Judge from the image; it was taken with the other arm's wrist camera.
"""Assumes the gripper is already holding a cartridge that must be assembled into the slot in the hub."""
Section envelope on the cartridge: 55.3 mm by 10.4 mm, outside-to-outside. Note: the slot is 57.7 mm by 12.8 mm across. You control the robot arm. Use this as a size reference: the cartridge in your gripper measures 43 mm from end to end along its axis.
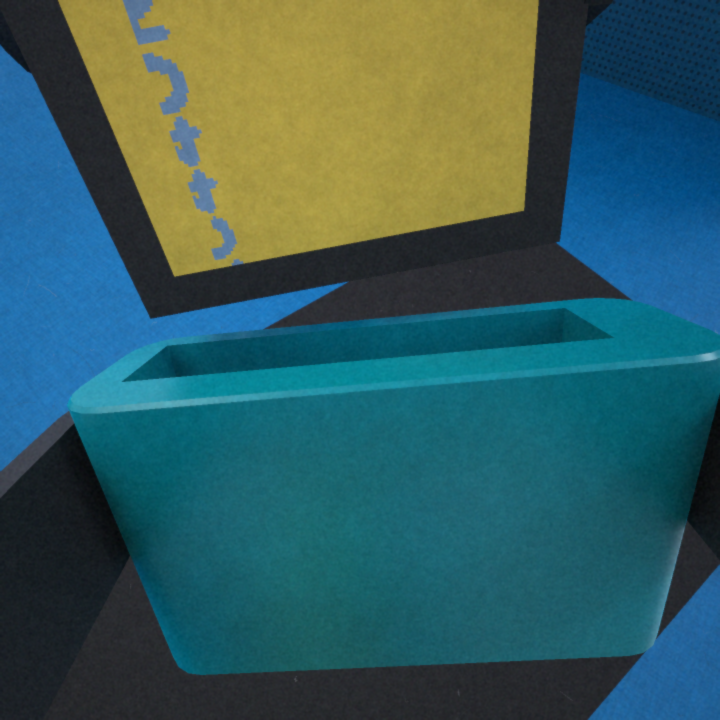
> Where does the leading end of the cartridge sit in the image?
[351, 266]

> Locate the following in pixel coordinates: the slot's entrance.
[359, 342]

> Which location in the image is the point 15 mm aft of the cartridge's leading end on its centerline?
[332, 150]

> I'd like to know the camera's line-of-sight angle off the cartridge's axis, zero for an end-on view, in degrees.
69

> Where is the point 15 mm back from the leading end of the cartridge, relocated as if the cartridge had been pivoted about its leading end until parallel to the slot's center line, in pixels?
[338, 149]

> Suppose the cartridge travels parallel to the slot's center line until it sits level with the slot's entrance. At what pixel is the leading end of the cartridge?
[357, 321]

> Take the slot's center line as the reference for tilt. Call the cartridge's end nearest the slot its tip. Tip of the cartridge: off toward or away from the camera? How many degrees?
Away, 11°

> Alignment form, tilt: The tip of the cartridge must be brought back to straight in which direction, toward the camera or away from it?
The tip must be brought back 11° toward the camera.

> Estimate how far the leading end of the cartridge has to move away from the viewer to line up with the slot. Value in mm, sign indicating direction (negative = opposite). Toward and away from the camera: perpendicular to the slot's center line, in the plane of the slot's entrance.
-9.3

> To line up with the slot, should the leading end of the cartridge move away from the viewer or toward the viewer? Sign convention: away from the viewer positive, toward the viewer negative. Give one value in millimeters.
-9.3

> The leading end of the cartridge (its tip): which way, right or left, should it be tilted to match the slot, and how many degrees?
Left, 3°

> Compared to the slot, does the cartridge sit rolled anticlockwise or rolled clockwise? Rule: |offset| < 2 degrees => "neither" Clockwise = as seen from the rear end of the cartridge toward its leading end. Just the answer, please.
anticlockwise

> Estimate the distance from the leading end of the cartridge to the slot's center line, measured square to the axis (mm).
9.3

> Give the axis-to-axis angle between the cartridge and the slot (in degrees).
12
